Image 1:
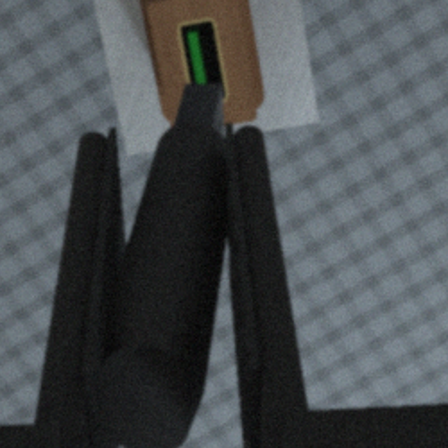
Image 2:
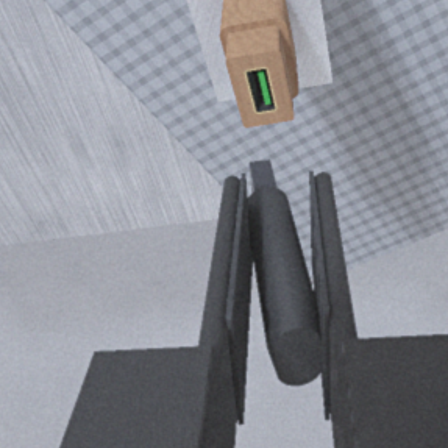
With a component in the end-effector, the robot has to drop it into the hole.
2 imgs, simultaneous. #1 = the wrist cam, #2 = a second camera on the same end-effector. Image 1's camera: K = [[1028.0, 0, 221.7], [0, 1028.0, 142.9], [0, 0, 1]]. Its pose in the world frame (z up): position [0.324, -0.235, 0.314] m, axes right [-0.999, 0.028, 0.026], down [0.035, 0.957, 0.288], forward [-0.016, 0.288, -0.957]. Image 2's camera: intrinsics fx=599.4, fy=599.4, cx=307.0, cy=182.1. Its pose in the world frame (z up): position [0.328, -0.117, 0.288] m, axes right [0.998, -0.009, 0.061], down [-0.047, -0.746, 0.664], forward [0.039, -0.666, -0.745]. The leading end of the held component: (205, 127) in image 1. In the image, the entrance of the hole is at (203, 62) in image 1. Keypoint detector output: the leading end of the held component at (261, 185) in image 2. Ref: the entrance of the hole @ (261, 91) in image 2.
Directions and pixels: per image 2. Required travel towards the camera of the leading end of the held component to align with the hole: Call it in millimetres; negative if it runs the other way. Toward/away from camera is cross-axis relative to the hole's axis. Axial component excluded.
-0.1
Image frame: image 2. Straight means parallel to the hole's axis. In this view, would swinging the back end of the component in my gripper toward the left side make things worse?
No
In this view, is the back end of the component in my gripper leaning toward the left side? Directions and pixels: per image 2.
No
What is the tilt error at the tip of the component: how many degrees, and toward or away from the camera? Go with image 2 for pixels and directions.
11° away from the camera
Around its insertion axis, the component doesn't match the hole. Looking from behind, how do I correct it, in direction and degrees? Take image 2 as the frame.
Counter-clockwise by 8°
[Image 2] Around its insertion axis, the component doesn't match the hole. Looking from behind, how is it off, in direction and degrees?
Clockwise by 8°
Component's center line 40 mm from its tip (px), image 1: (160, 334)
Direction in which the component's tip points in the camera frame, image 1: [0.08, -0.47, 0.88]
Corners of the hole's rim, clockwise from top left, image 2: (245, 71), (266, 67), (275, 109), (256, 112)
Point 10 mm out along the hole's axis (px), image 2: (261, 113)
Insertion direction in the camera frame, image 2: [-0.06, -0.66, 0.74]
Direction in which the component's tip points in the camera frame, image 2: [-0.17, -0.50, 0.85]
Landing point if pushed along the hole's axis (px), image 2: (261, 90)
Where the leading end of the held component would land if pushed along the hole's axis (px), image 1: (203, 63)
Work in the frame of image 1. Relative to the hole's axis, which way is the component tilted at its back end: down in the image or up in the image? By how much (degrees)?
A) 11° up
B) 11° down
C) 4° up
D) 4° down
B
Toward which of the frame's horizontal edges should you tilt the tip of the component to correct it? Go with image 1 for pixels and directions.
Toward the bottom edge
